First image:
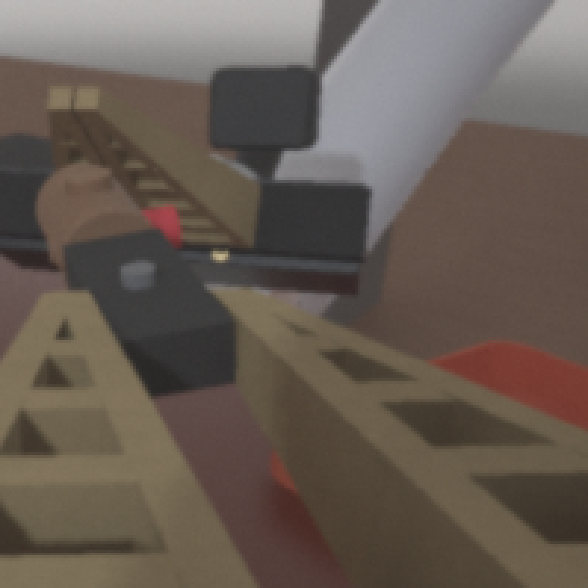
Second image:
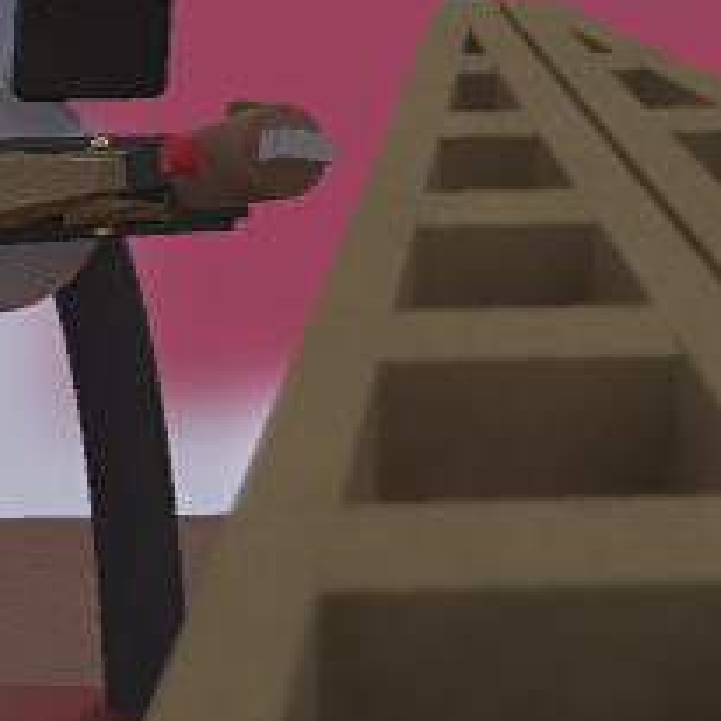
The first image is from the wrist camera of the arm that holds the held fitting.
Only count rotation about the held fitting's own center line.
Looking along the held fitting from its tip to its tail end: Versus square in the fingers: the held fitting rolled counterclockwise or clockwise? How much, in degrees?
9 degrees clockwise
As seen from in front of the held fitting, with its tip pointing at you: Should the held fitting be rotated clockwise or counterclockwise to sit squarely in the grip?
Counterclockwise
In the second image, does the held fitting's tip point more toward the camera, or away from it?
Toward
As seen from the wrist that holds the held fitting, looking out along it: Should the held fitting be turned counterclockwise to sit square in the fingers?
No
